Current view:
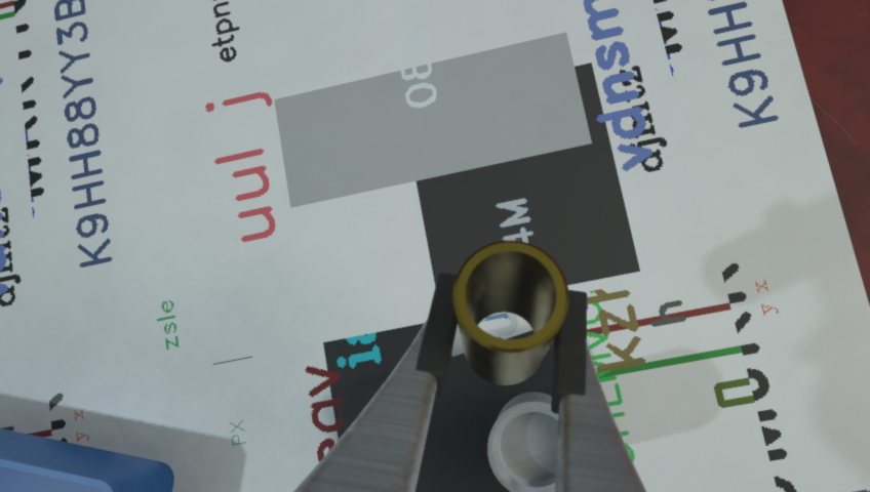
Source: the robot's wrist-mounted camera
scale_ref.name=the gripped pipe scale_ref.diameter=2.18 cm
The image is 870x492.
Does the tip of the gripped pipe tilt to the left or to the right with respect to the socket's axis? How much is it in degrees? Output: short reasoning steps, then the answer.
Tip at (504, 343)
50 mm back along its center line: (509, 303)
If it were straight, that would be at (494, 341)
The difference has a component of 15.6 px to the right
At about 5.07 px/mm, that's 15.6 / 5.07 = 3.1 mm
Its rear end leans asin(3.1 / 50) = 4° that way, so its tip points to the left
=> Left, 4 degrees

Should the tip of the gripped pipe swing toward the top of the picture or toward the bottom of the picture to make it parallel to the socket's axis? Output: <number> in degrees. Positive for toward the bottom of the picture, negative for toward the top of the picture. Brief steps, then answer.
Tip at (504, 343)
50 mm back along its center line: (509, 303)
If it were straight, that would be at (494, 341)
The difference has a component of 37.8 px toward the top of the picture
At about 5.08 px/mm, that's 37.8 / 5.08 = 7.4 mm
Its rear end leans asin(7.4 / 50) = 9° that way, so its tip points toward the bottom of the picture
=> -9

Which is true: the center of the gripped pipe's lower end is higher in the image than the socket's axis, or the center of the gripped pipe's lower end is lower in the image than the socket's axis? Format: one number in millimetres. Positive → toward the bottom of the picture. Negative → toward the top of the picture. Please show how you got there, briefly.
Tip at (504, 343), socket at (535, 450)
Gap along the axis ≈ 29.2 mm
Pushed straight in, it lands at (507, 344)
Its miss has a component of 105.4 px toward the top of the picture
Scale that way ≈ 3.37 px/mm
Offset = 105.4 / 3.37 = 31.3 mm
=> -31.3

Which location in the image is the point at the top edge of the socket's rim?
(534, 412)

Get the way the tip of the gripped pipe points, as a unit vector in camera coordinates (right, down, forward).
[0.07, 0.29, 0.95]

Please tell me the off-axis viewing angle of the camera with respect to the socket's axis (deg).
8 degrees

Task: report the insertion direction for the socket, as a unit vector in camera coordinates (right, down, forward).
[0.13, 0.14, 0.98]

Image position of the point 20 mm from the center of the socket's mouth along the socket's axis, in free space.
(535, 460)

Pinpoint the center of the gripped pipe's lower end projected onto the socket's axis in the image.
(535, 465)

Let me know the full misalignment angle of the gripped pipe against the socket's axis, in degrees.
9 degrees
